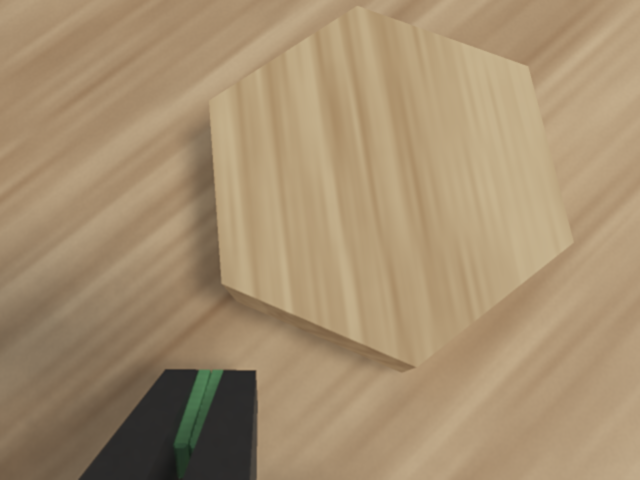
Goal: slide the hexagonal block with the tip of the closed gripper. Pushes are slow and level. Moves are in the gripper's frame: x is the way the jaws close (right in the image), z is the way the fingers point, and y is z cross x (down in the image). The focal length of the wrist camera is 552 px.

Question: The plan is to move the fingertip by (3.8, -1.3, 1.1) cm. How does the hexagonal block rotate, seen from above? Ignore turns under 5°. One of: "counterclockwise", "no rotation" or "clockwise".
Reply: counterclockwise

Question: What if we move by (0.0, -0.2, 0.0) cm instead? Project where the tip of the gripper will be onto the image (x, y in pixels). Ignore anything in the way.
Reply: (212, 376)
